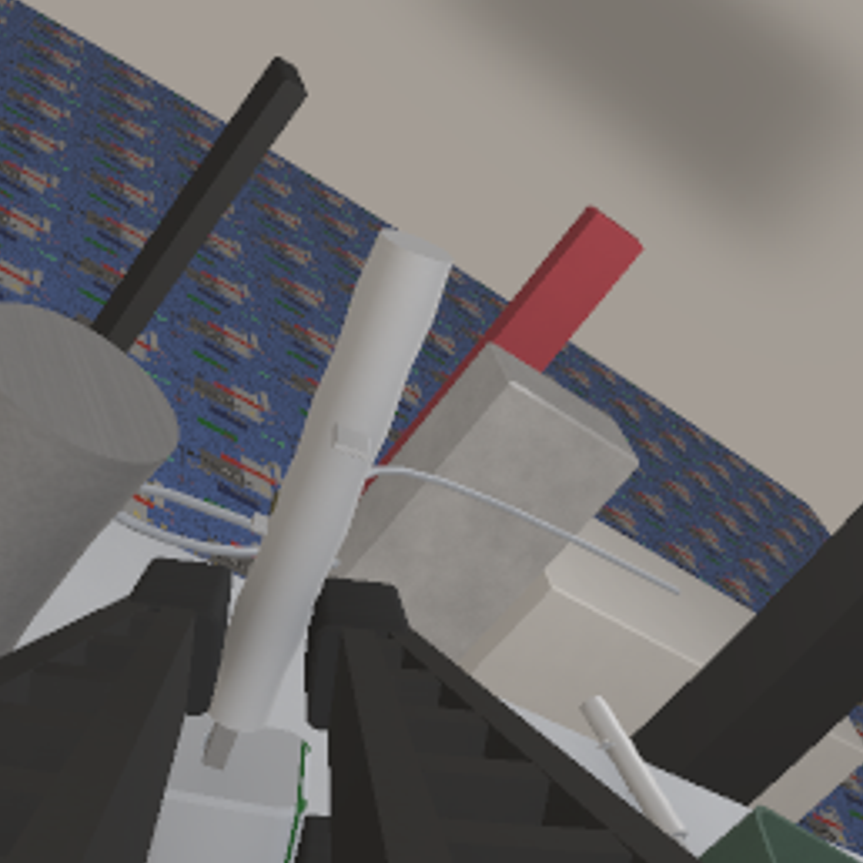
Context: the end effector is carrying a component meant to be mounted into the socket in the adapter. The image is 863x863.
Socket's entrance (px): (216, 742)
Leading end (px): (213, 759)
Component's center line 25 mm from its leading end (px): (283, 585)
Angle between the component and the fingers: 76°
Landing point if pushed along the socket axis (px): (212, 767)
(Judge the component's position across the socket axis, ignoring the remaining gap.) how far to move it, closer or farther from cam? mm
farther, 5.3 mm
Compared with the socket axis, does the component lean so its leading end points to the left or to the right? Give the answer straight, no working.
Left
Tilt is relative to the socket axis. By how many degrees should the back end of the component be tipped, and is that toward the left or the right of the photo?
10°, toward the left.
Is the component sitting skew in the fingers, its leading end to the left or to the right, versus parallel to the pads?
Left
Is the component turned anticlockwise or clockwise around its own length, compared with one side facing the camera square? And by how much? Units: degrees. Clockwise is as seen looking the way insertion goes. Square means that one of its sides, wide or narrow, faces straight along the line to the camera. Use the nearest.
Unclear from this view: probably between 4° clockwise and 42° anticlockwise. I'd look again from closer, or from another side.
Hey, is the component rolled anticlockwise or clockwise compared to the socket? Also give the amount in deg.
Hard to tell from this view: somewhere between 33° clockwise and 13° anticlockwise. I'd look again from closer, or from another side.
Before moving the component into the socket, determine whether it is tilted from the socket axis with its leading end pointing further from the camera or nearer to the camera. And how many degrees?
Nearer, 1°
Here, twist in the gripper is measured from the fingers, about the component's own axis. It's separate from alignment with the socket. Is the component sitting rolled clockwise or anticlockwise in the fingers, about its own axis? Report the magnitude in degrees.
Unclear from this view: probably between 23° clockwise and 23° anticlockwise. I'd look again from closer, or from another side.
